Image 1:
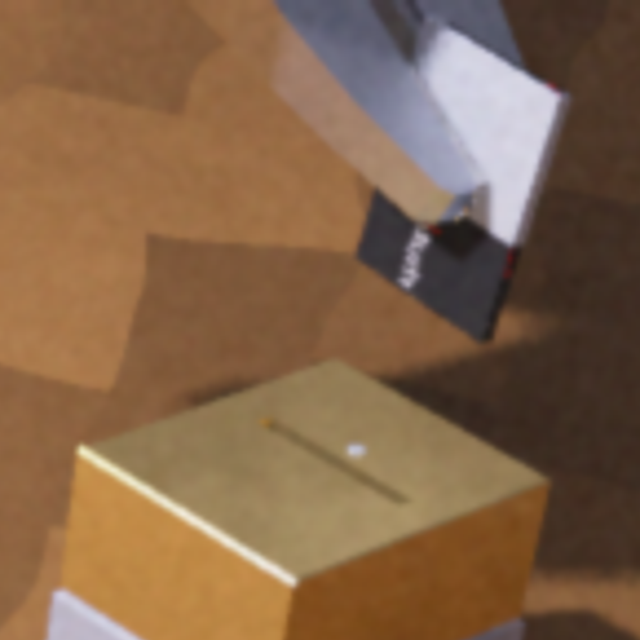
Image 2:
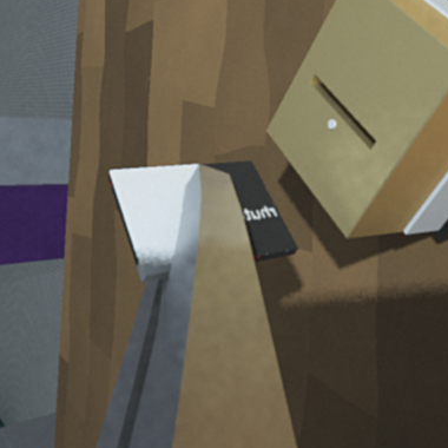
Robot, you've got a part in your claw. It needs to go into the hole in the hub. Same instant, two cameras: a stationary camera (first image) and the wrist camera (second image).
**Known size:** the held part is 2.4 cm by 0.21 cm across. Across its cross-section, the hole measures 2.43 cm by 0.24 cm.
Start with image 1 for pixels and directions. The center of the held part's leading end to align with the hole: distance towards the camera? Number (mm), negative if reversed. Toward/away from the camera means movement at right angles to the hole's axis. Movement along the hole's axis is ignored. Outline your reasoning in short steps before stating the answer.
Image 1: leading end at (421, 300), hole at (334, 460)
Image 2: leading end at (272, 205), hole at (341, 109)
Let g be the gap along the axis, d the offset away from image 1's camera, and s the offset to the right in image 1
s ≈ 7.1 mm
In image 1 it looks 21.1 mm out along the axis: 0.88 g + 0.47 d = 21.1
In image 2 it looks 21.4 mm across the axis (down is positive): 1.0 d + 0.09 s = 21.4
Solving: g = 12.9 mm, d = 20.8 mm
=> 20.8
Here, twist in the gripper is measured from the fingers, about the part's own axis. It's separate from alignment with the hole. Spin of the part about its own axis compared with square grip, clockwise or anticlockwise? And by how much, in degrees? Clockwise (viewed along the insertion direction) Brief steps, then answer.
Across its leading end, its midline runs from (359, 258) to (485, 344)
Square in the fingers, that would run from (359, 258) to (485, 344)
So it's rolled about 0°
=> 0 deg
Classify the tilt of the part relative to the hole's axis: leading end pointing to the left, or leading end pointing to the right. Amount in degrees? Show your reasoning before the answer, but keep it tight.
Leading end at (421, 300)
30 mm back along its center line: (492, 71)
If it were straight, that would be at (465, 71)
The difference has a component of 26.8 px to the right
At about 8.41 px/mm, that's 26.8 / 8.41 = 3.2 mm
Its rear end leans asin(3.2 / 30) = 6° that way, so its leading end points to the left
=> Left, 6 deg
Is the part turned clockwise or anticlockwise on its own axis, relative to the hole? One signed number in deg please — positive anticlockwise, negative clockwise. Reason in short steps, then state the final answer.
Across its leading end, its midline runs from (359, 258) to (485, 344)
Matched to the hole, that would run from (353, 259) to (492, 343)
So it's rolled about 5° clockwise
=> -5
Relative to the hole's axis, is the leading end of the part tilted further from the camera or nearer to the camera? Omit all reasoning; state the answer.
Nearer
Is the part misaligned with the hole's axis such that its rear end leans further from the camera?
Yes
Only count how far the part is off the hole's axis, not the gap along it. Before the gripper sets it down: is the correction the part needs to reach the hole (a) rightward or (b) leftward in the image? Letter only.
b
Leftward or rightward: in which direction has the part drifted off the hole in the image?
Rightward
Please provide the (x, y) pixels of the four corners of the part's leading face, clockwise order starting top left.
(353, 258), (365, 257), (491, 343), (479, 344)
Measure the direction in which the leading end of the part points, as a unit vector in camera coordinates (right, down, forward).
[-0.21, 0.80, 0.57]
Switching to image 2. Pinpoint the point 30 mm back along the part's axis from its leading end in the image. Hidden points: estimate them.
(135, 221)
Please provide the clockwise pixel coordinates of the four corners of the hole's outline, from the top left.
(314, 73), (376, 141), (370, 150), (310, 82)
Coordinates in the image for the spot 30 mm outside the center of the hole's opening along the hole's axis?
(228, 99)
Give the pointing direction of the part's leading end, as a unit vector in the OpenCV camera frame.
[0.83, -0.03, 0.56]
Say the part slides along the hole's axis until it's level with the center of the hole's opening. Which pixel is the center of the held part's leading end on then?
(316, 202)
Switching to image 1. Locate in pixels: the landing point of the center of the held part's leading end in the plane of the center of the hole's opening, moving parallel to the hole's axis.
(404, 392)
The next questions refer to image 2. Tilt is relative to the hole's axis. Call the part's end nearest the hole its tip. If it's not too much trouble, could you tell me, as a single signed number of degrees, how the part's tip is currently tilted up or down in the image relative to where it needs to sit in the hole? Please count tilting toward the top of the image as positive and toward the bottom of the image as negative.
+4°
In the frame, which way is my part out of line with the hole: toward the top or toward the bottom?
bottom
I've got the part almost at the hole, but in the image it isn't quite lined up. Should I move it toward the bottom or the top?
top
